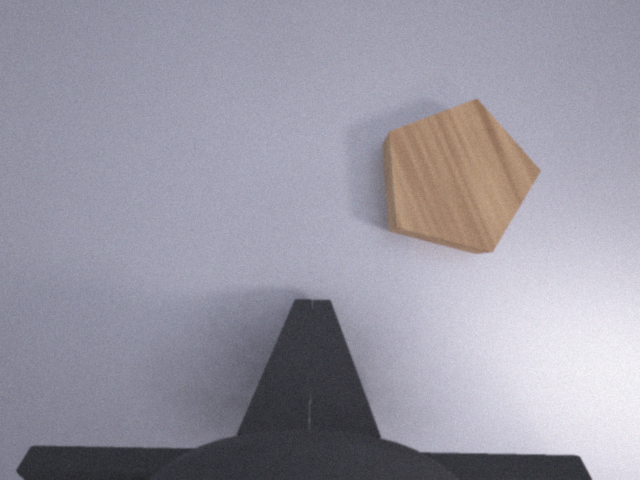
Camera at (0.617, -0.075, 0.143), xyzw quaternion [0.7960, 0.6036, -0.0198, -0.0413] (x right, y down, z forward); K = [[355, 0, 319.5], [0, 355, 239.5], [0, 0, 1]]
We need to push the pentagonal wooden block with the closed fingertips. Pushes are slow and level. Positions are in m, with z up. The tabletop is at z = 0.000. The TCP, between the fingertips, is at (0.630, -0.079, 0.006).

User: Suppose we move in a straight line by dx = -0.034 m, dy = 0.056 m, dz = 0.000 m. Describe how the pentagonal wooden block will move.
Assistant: It slides, and turns clockwise by about 10° (seen from above).

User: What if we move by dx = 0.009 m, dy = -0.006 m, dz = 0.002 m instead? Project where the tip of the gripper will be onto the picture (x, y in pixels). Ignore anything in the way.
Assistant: (304, 336)

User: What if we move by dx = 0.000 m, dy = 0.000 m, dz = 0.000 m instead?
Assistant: (312, 307)
